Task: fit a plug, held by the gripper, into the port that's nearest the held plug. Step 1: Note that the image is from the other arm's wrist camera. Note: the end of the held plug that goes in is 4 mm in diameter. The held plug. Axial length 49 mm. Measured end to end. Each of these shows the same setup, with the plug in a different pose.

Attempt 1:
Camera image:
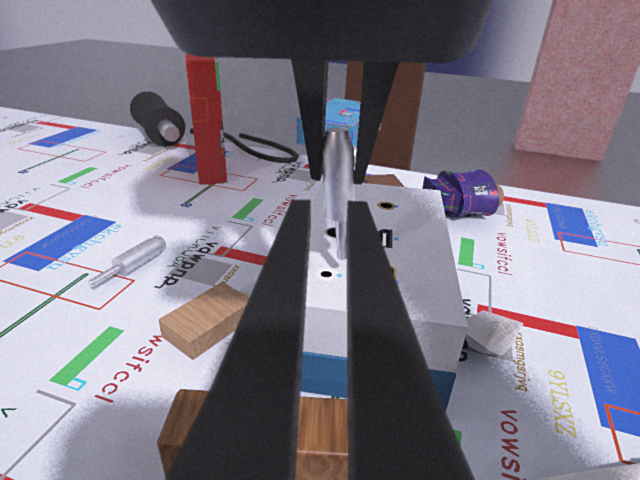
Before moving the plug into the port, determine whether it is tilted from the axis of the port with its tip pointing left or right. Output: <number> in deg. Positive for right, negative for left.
5.9
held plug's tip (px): (342,258)

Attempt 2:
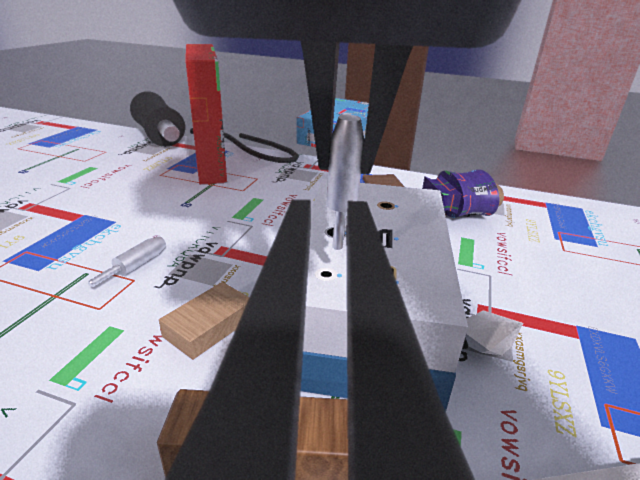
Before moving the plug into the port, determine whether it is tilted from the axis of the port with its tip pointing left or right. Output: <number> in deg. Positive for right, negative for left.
-1.1
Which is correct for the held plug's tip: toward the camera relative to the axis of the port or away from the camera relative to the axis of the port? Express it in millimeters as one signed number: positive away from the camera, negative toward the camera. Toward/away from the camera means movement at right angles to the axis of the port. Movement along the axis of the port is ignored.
-0.2
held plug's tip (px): (337,248)

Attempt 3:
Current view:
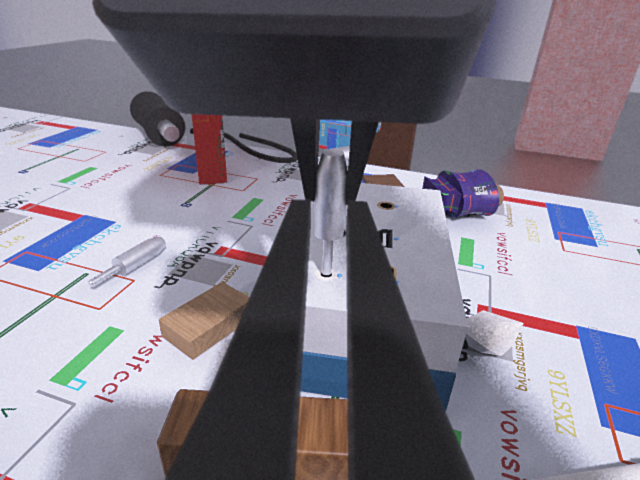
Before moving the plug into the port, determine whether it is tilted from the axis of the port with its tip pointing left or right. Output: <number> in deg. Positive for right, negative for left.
0.0
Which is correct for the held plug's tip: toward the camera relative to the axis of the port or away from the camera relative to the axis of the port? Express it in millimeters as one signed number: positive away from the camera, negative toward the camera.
0.0
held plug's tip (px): (326,273)

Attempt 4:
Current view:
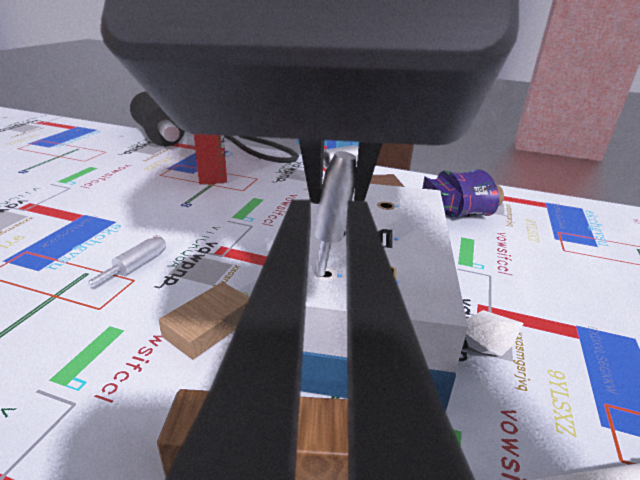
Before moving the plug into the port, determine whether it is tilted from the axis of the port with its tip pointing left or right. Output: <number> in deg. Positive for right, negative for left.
-7.8
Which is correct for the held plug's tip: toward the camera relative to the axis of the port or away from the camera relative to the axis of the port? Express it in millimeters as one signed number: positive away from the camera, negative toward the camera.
-1.1
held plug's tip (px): (319,274)

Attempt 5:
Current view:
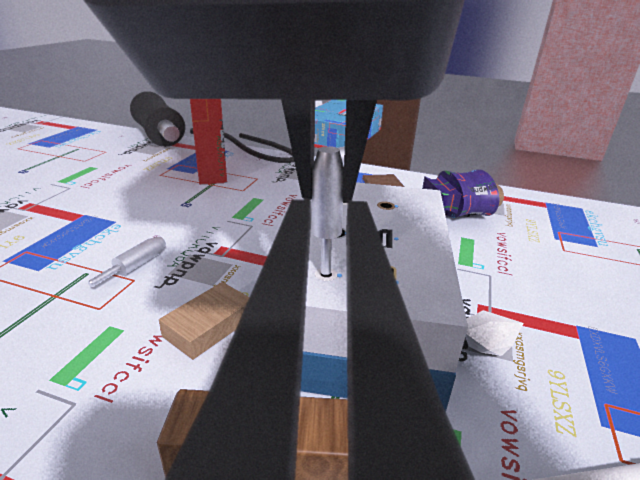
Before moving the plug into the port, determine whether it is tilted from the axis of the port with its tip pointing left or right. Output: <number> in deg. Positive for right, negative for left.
1.6
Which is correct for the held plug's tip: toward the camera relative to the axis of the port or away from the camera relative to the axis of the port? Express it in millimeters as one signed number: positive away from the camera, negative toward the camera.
-1.1
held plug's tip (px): (325,273)

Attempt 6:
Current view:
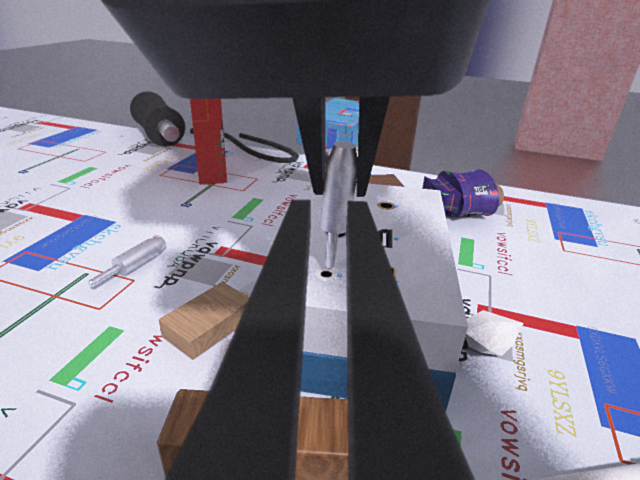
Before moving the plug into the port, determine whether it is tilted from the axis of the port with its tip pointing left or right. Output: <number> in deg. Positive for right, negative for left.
-3.3
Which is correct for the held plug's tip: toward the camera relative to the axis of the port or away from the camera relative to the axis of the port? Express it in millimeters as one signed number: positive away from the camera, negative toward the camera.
0.6
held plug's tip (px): (329,266)

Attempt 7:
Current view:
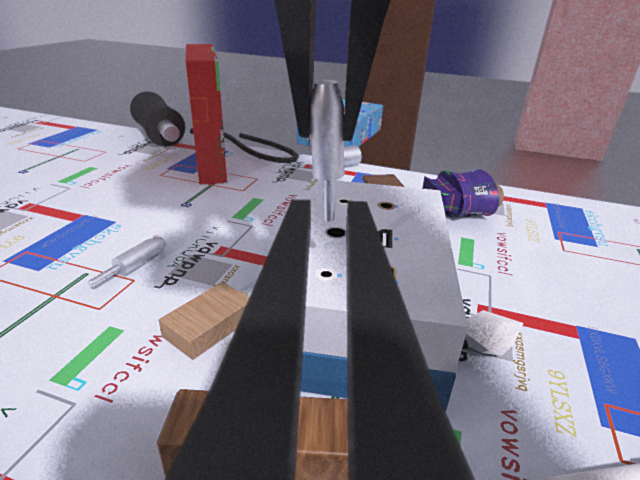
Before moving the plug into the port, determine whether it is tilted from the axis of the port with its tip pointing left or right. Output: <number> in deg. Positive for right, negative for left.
4.3
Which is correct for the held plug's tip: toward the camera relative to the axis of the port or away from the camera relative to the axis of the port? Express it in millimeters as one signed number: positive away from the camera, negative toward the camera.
3.1
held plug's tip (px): (329,220)
